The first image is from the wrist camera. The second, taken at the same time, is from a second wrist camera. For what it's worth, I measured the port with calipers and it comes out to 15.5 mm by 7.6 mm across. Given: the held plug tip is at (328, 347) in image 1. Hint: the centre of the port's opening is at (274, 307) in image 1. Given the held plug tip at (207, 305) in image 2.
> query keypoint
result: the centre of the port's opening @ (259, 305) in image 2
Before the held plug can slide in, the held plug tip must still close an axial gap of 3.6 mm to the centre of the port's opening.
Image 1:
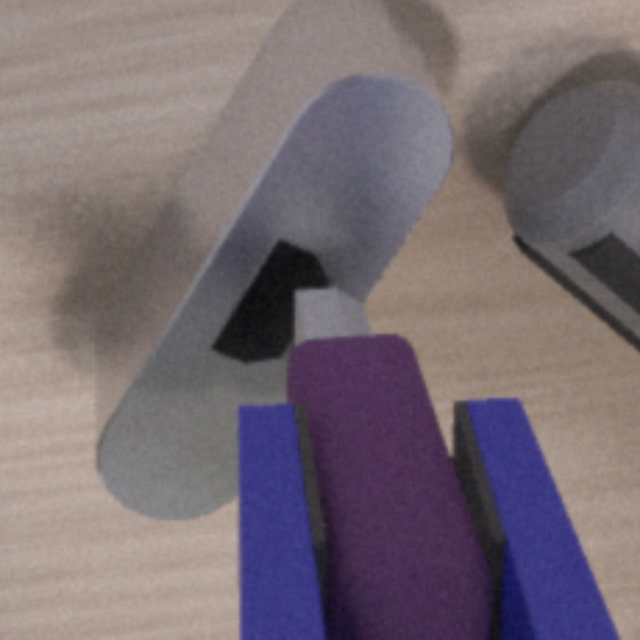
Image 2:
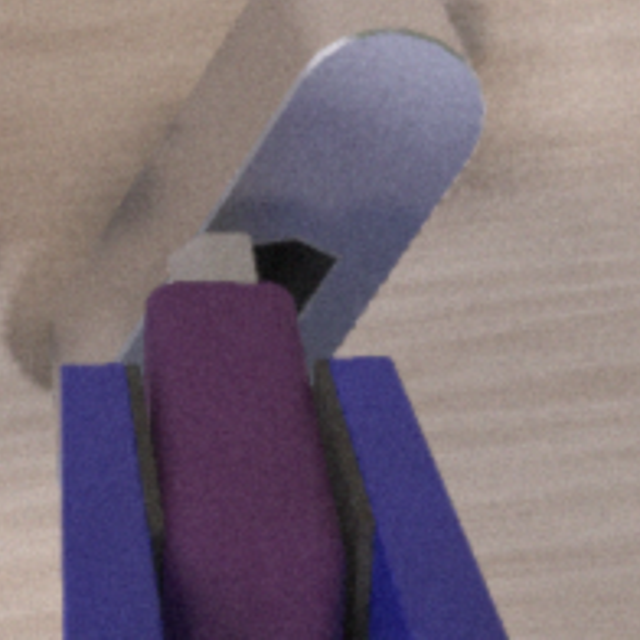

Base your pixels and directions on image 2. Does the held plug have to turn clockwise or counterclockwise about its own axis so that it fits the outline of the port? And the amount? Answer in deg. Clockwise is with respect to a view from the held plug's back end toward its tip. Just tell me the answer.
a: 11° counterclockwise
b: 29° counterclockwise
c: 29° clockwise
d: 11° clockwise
c
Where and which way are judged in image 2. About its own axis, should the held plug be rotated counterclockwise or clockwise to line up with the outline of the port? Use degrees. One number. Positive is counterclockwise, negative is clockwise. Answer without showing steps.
-29
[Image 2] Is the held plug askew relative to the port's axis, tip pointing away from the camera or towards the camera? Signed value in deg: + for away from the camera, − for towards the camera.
1
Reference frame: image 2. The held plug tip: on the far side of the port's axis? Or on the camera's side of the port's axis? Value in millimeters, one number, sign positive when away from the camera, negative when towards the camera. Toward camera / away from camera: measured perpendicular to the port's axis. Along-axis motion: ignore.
-3.6
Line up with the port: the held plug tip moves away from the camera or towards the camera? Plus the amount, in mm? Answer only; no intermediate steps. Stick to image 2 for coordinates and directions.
away, 3.6 mm
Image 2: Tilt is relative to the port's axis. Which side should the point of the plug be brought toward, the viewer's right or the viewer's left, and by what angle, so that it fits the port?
The viewer's left, 2°
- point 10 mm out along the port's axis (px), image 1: (285, 367)
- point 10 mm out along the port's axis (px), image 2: (275, 376)
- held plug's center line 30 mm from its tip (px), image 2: (237, 547)
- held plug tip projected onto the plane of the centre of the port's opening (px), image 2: (202, 281)
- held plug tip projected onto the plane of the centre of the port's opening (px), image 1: (323, 325)
